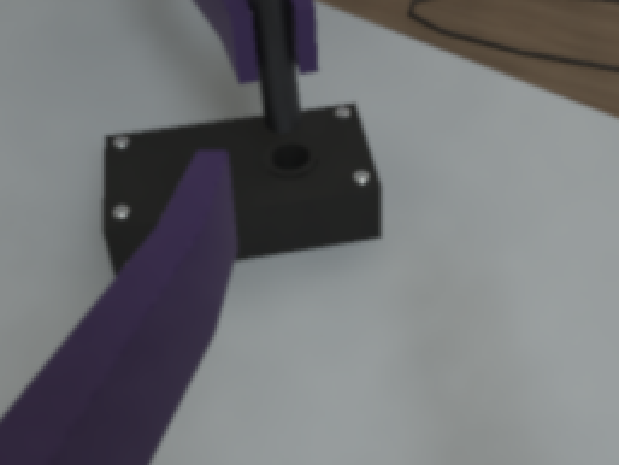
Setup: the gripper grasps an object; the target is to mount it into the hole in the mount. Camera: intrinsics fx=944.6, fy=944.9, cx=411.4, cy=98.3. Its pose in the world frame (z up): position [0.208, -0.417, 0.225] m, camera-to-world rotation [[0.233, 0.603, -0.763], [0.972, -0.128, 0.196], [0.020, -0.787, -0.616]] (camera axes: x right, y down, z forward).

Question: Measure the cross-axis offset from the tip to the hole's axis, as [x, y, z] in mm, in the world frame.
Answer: [1.4, 1.1, 0.0]
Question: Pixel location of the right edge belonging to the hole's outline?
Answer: [310, 154]
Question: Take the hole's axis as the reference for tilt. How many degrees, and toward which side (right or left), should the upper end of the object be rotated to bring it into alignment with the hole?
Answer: 2° to the right
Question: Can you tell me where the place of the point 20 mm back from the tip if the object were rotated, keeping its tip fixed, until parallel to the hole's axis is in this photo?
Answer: [279, 72]
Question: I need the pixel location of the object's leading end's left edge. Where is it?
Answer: [268, 125]
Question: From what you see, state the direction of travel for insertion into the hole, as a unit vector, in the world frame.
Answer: [0.00, 0.00, -1.00]
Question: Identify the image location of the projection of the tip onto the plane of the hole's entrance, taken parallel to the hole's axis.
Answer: [286, 154]
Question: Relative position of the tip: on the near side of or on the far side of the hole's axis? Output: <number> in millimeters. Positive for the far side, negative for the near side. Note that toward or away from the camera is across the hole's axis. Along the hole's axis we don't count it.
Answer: 1.3
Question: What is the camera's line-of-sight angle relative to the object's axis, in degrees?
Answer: 51
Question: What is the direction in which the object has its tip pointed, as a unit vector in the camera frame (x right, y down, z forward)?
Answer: [0.02, 0.79, 0.62]
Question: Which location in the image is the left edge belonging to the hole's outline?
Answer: [270, 158]
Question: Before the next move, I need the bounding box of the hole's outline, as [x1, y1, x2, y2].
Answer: [270, 143, 310, 169]
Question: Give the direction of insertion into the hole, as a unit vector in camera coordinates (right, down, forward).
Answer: [-0.02, 0.79, 0.62]
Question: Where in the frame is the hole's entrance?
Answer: [290, 156]
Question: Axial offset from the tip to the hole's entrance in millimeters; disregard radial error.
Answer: 12.6 mm
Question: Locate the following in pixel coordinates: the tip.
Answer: [283, 123]
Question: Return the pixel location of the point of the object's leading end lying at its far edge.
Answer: [283, 114]
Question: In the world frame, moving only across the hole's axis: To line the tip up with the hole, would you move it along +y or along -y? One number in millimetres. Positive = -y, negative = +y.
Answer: -1.1
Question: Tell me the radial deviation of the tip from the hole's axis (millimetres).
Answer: 1.8
